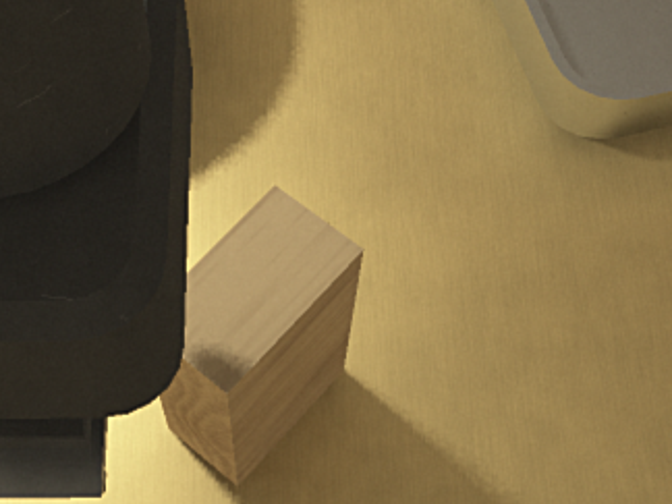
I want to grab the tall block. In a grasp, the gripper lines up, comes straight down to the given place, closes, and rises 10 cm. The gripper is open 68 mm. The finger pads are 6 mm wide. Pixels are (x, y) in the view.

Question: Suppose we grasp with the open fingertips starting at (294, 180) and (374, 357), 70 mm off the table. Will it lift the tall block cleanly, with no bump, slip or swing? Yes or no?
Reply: No
